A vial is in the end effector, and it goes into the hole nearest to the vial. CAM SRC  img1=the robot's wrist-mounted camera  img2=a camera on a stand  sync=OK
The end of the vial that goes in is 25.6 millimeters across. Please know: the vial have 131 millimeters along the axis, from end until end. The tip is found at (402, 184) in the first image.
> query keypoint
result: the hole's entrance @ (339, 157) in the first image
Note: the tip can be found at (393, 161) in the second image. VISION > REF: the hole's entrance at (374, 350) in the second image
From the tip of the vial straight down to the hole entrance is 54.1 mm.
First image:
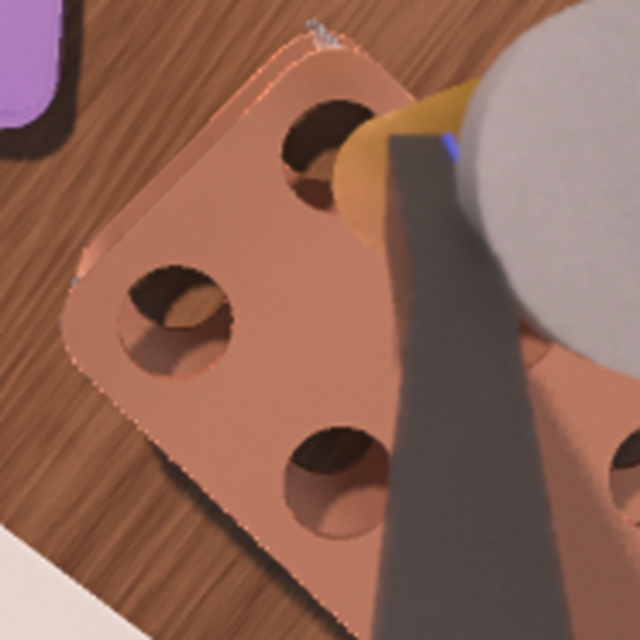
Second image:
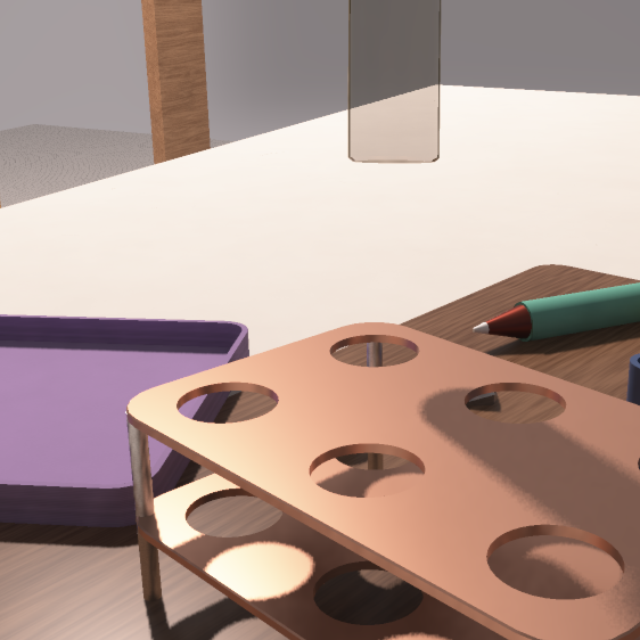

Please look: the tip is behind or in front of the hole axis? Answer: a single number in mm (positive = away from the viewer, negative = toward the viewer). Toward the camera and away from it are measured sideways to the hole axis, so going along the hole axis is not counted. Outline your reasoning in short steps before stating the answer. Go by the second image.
The second image: tip at (393, 161), hole at (374, 350)
The first image: tip at (402, 184), hole at (339, 157)
Let g be the gap along the axis, d the offset away from the second image's camera, and s the offset to the right in the second image
s ≈ 5.7 mm
In the second image it looks 52.7 mm out along the axis: 0.93 g + 0.36 d = 52.7
In the first image it looks 9.4 mm out along the axis: 0.23 g - 0.87 d + 0.43 s = 9.4
Solving: g = 54.2 mm, d = 6.3 mm
Answer: 6.3
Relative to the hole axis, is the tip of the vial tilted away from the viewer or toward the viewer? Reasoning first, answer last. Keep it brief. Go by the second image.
If it were straight, the vial would be seen about 79° from end-on
It's seen about 92° from end-on
Its rear end leans 92 - 79 = 13° away from the viewer, so its tip points toward the viewer
Answer: toward
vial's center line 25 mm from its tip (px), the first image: (426, 183)
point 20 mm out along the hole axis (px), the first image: (349, 177)
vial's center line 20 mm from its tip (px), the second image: (394, 89)
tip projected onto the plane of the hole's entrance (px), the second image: (393, 342)
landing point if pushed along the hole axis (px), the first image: (363, 128)
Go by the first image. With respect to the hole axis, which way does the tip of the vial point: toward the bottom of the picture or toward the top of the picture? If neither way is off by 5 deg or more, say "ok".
down
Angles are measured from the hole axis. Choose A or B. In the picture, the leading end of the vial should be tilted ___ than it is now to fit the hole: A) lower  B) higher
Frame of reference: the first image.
B
